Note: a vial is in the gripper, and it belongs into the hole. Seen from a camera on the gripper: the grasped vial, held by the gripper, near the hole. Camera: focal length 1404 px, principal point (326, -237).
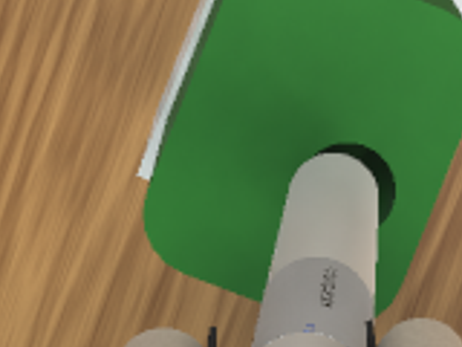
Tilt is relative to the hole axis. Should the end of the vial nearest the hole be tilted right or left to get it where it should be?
left

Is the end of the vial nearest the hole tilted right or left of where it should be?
right

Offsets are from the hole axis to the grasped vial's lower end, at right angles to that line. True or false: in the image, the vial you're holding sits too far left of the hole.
True

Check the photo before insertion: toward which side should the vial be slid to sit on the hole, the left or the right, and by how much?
The right, 2.5 mm

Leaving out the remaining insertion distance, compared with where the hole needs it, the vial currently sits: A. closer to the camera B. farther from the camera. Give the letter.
A

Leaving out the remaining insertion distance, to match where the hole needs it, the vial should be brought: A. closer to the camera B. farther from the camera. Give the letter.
B
